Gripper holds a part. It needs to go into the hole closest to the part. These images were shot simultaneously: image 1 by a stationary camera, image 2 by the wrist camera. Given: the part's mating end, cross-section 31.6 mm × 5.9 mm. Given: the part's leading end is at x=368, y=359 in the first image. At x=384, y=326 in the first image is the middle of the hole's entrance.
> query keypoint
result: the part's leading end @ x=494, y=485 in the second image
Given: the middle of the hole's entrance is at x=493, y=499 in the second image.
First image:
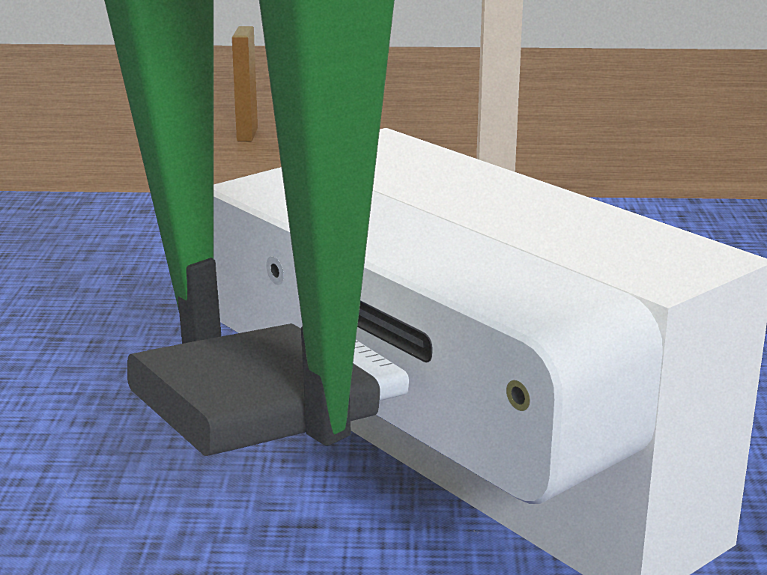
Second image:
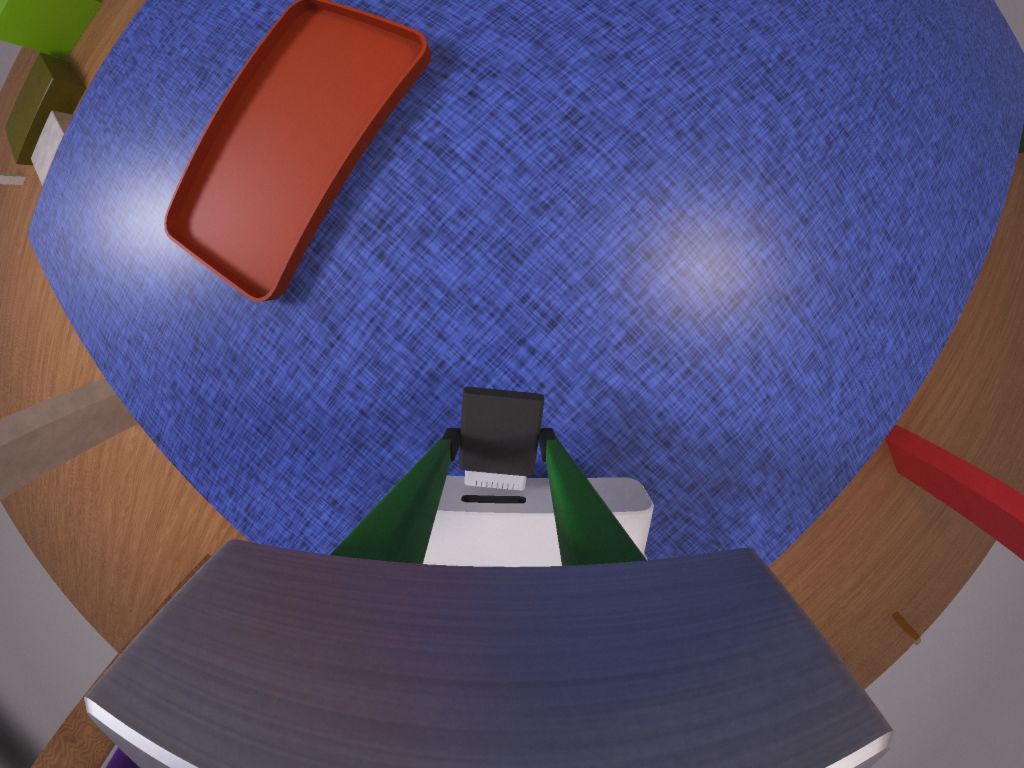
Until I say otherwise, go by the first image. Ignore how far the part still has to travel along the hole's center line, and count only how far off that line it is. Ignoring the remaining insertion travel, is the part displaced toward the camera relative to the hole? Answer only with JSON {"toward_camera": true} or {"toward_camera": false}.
{"toward_camera": false}

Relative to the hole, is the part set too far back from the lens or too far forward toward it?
Too far back from the lens, 4.1 mm.

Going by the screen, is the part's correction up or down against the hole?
The correction is up on the screen.

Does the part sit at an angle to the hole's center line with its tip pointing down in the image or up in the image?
Down

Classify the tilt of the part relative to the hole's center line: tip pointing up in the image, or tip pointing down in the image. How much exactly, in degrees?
8 deg down
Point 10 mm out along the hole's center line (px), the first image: x=350, y=339
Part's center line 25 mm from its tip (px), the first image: x=276, y=379
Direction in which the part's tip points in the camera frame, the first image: [0.81, -0.14, 0.57]
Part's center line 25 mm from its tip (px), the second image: x=498, y=443
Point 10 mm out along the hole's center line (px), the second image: x=493, y=482
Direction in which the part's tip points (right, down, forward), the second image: [-0.10, 0.93, 0.35]
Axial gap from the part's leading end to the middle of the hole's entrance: 4.5 mm
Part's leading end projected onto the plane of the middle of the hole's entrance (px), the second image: x=494, y=492
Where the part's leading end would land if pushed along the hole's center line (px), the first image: x=383, y=353
